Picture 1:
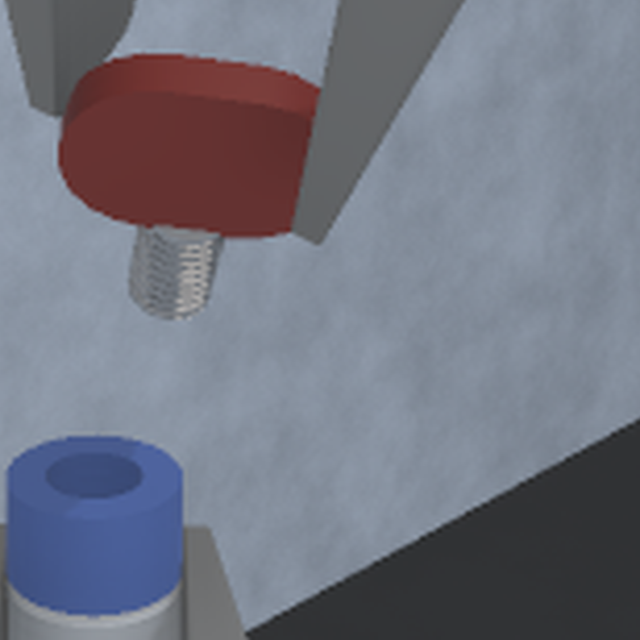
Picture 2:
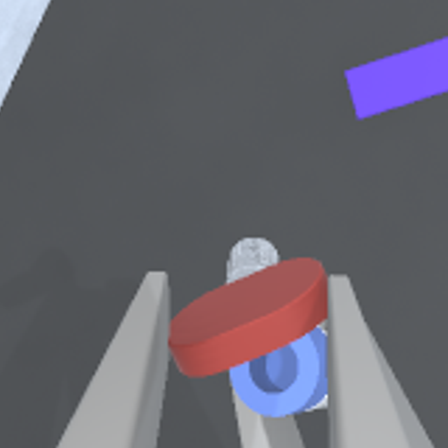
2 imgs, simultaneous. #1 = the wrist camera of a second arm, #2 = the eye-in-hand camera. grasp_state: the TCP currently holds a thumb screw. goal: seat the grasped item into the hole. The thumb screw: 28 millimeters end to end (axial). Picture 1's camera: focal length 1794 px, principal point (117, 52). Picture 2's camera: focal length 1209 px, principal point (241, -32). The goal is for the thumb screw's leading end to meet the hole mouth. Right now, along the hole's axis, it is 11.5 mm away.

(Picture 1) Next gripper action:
Tilt the thumb screw's tail end 7.4° left and 30.2° to the far side, pivoting on its tip. Move the thumb screw 6.6 mm left and 14.5 mm to the near side. Then slide it straight in.

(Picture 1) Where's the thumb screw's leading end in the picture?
(168, 288)

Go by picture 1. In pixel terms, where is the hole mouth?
(94, 475)

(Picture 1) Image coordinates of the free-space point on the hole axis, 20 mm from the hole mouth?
(94, 256)

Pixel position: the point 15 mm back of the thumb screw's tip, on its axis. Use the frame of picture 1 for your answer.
(193, 181)

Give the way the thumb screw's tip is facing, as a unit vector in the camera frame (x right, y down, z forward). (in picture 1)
[-0.13, 0.71, 0.69]

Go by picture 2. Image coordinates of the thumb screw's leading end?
(254, 260)

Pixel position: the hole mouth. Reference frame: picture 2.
(273, 365)

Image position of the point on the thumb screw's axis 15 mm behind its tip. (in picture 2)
(250, 301)

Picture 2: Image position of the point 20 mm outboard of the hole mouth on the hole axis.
(226, 370)

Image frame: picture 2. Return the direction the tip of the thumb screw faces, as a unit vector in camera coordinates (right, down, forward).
[0.04, -0.15, 0.99]

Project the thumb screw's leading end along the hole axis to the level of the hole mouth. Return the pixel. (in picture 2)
(279, 263)

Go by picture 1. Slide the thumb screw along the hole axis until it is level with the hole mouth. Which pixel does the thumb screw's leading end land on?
(167, 402)

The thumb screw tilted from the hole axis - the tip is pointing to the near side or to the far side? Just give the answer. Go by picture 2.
far side

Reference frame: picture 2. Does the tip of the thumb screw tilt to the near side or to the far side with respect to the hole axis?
far side
